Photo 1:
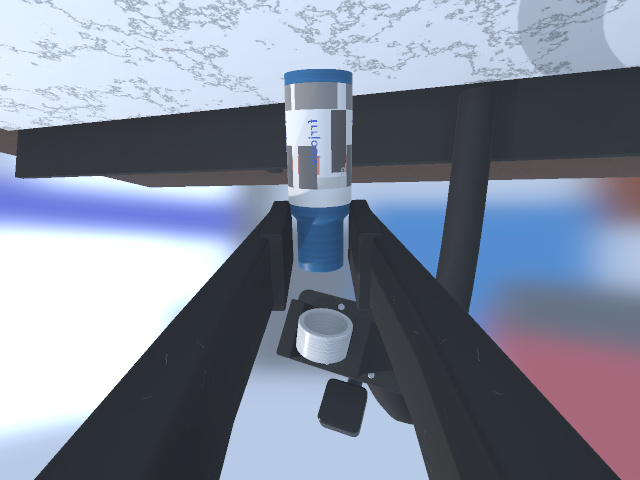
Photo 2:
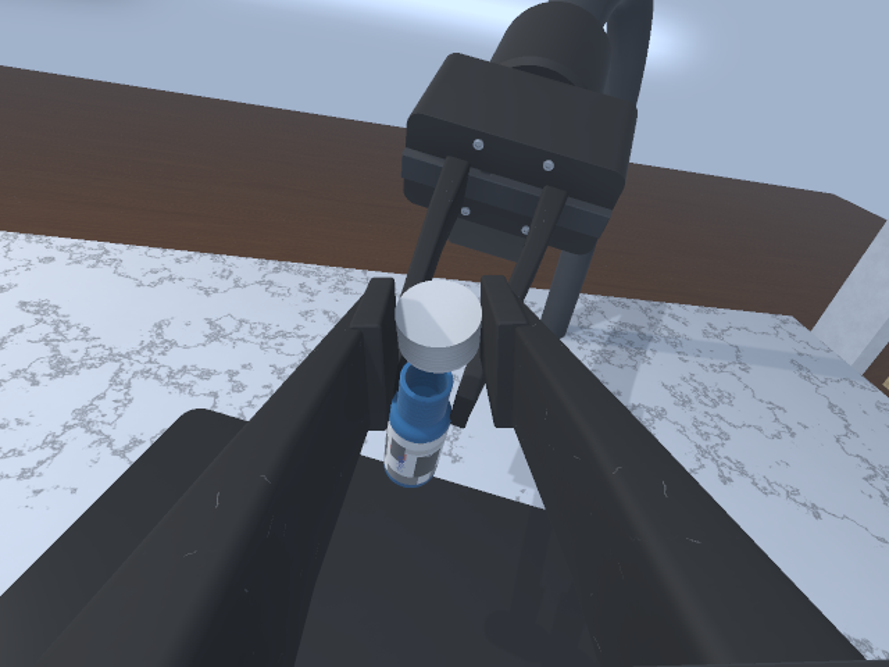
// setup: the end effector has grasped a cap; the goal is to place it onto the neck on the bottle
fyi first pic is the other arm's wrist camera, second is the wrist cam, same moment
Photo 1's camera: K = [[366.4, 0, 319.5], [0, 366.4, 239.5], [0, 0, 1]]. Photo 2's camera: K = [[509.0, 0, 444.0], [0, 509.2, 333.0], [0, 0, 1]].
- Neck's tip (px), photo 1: (320,264)
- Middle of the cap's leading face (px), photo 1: (325,321)
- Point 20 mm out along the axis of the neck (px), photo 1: (321,308)
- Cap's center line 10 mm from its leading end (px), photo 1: (323,341)
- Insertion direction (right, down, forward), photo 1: [-0.01, -0.96, -0.28]
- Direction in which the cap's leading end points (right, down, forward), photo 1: [0.11, -0.94, -0.33]
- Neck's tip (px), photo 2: (427,378)
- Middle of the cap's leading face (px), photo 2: (439,339)
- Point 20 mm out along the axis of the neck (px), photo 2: (433,344)
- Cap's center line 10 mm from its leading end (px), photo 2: (438,318)
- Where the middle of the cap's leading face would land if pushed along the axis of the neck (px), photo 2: (428,388)
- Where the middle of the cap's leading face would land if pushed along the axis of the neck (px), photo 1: (325,261)
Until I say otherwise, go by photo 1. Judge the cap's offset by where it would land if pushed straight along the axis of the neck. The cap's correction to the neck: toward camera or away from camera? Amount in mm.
Toward camera, 4 mm.
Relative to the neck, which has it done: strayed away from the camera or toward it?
away
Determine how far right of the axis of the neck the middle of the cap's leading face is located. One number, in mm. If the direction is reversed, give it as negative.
2
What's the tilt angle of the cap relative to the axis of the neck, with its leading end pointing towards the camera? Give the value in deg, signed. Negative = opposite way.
2.9
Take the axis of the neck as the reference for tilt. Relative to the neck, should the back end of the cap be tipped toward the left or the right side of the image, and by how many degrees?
Toward the right side, 7.3 degrees
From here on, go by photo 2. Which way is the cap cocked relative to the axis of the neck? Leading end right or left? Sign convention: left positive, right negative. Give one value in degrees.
-7.6
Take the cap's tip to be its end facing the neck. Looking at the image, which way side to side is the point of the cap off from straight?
Right
